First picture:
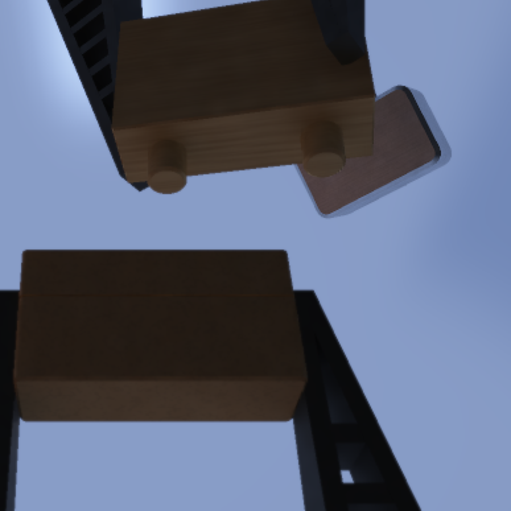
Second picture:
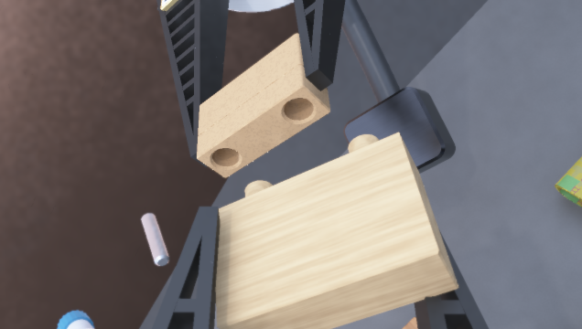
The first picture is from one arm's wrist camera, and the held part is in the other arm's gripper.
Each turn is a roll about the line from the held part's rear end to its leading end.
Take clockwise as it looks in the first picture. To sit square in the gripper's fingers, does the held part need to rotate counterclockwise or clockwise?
Counterclockwise
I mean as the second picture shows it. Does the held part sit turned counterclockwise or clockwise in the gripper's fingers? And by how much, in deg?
28 deg counterclockwise
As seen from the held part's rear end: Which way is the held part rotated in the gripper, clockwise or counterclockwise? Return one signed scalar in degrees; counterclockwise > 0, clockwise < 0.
28
